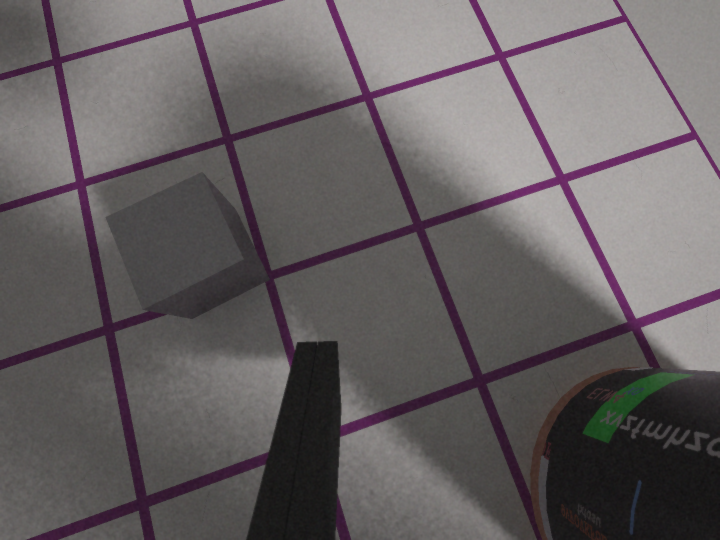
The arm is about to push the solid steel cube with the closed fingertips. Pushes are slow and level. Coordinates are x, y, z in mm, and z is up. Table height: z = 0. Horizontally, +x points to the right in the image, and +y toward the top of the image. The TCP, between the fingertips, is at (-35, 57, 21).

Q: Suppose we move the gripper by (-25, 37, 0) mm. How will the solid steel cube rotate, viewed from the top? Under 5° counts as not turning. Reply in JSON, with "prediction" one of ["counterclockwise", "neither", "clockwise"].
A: {"prediction": "counterclockwise"}

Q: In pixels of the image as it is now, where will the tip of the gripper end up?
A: (227, 226)
